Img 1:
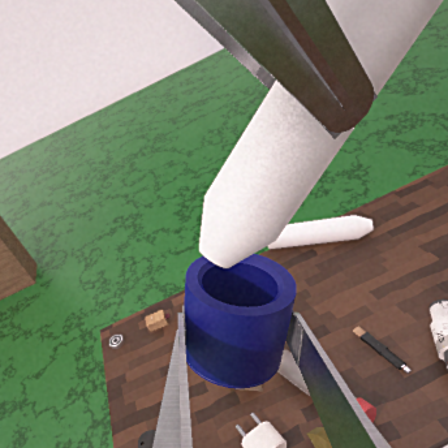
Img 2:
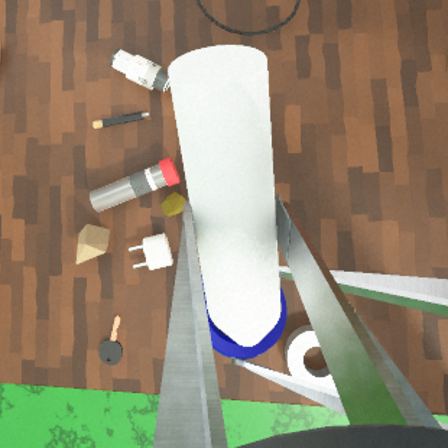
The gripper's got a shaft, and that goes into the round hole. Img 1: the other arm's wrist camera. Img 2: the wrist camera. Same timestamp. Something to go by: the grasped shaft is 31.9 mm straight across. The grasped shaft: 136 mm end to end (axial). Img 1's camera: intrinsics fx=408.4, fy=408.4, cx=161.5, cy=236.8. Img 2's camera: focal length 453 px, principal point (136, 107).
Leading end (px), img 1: (214, 257)
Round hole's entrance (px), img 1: (240, 279)
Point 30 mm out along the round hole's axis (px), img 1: (248, 216)
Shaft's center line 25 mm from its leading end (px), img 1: (248, 204)
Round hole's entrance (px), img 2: (239, 304)
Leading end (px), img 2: (246, 332)
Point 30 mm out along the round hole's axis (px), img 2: (240, 295)
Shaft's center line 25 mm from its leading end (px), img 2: (242, 295)
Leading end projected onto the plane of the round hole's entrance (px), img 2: (245, 334)
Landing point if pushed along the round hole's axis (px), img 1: (211, 286)
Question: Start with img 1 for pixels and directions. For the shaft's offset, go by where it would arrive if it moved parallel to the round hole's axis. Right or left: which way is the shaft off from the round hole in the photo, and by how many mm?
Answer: Left, 11 mm
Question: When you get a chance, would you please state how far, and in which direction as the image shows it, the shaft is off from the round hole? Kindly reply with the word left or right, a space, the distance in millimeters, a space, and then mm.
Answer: left 11 mm
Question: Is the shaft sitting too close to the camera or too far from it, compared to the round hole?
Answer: Too close
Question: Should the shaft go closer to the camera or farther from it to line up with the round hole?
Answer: Farther
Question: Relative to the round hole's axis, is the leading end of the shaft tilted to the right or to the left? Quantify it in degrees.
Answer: 26° left
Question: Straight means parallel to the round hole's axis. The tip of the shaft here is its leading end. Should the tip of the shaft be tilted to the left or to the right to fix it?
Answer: The tip should be tilted to the right.
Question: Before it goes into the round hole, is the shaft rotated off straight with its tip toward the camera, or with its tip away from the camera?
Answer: It's rotated with its tip toward the camera.
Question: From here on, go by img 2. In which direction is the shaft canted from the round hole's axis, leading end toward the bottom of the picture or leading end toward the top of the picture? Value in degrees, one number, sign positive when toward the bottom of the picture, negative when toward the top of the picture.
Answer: 31
